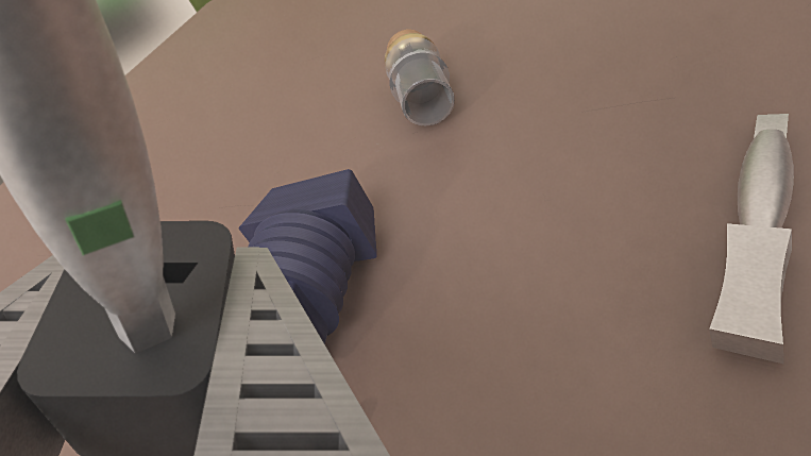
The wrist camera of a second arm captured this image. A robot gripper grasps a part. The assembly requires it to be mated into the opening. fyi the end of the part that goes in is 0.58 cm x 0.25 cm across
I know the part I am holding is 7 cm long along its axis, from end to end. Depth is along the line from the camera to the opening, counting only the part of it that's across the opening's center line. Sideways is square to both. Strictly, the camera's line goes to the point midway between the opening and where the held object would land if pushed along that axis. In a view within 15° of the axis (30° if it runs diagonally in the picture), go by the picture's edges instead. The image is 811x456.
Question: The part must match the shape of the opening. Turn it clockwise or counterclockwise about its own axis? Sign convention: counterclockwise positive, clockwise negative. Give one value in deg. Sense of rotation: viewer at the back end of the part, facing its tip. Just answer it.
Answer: -27.7

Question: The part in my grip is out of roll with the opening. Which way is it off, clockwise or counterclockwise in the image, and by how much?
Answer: Counterclockwise, by 27.7°.

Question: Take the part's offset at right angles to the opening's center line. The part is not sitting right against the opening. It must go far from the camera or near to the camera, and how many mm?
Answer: Far from the camera, by 7 mm.

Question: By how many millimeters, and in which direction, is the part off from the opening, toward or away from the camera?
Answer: 7 mm toward the camera

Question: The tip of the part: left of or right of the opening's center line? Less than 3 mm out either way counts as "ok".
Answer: left

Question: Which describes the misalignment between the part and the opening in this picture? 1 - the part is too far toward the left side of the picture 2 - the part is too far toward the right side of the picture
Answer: 1
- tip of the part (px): (151, 336)
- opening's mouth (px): (168, 272)
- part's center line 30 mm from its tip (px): (42, 70)
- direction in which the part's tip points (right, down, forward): [0.02, 0.77, 0.64]
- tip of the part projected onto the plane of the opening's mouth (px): (151, 337)
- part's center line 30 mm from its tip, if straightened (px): (42, 70)
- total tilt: 0.0°
